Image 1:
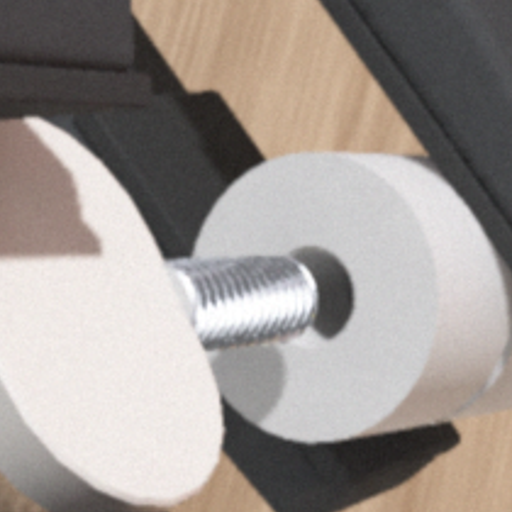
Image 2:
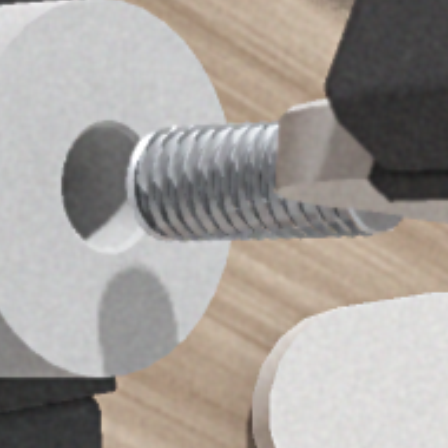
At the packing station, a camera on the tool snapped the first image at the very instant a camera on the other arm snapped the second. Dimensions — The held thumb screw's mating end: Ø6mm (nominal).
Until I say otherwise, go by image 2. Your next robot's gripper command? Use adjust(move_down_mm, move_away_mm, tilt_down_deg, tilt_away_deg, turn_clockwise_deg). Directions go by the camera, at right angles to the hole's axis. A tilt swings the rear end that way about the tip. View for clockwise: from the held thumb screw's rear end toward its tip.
adjust(0.0, 0.0, 0, 0, 0)
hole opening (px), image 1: (310, 297)
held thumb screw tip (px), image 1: (280, 299)
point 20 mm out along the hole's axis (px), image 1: (122, 310)
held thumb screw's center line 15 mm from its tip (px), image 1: (138, 309)
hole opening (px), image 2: (110, 186)
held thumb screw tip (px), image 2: (163, 184)
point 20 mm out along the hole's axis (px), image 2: (431, 173)
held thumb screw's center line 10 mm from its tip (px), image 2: (322, 178)
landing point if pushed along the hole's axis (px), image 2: (110, 186)
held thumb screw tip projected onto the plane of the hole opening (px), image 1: (310, 297)
